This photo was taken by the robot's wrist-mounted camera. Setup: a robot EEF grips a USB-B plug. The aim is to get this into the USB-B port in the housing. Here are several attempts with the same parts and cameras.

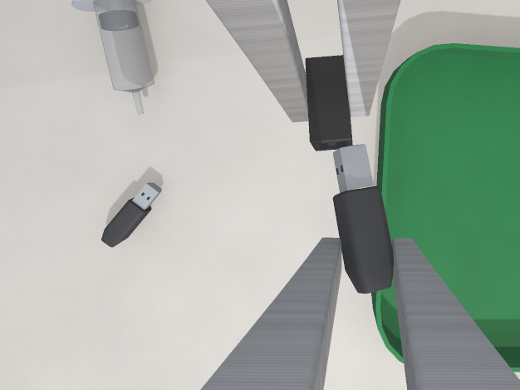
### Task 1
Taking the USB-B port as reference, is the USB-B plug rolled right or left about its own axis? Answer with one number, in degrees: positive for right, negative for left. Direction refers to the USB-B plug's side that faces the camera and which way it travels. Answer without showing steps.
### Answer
24.5
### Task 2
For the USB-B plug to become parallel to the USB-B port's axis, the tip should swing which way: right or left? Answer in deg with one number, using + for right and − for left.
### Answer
5.9

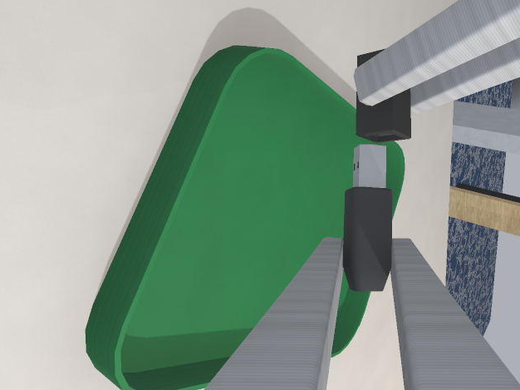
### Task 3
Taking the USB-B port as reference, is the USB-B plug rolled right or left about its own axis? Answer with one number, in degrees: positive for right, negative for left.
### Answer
-39.8
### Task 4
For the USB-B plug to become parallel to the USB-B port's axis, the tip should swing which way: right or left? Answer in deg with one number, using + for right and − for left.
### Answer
-0.5
